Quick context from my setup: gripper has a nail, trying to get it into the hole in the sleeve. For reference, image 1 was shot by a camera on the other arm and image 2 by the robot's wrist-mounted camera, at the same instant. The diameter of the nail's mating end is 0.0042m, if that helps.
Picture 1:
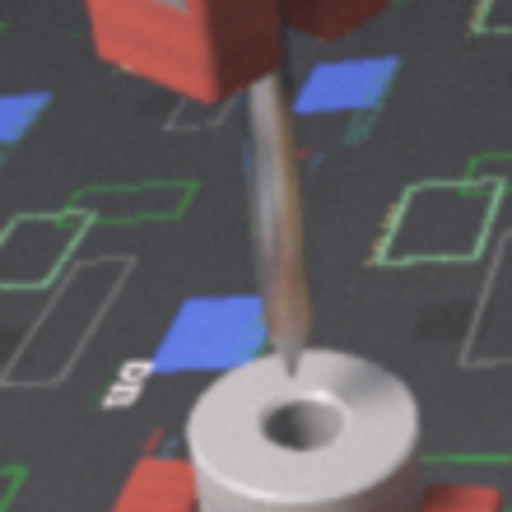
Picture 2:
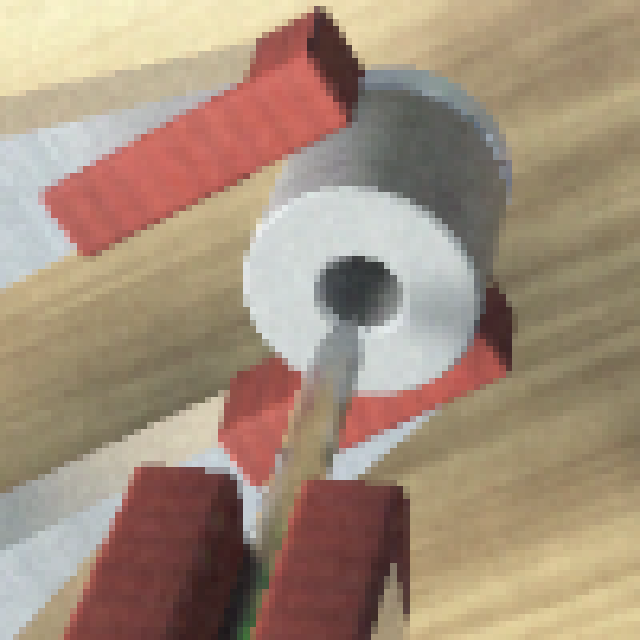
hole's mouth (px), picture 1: [304, 419]
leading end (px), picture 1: [292, 376]
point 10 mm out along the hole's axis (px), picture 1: [296, 330]
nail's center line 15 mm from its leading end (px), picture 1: [278, 230]
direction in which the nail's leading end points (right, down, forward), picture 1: [-0.03, 0.72, 0.69]
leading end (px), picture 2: [351, 315]
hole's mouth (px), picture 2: [361, 296]
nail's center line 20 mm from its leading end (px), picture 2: [306, 456]
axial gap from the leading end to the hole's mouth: 4.6 mm
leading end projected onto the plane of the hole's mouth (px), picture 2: [360, 287]
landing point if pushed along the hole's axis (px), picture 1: [296, 415]
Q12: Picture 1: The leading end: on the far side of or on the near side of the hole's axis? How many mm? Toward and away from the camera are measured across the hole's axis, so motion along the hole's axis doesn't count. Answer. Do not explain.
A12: 0.6 mm to the far side
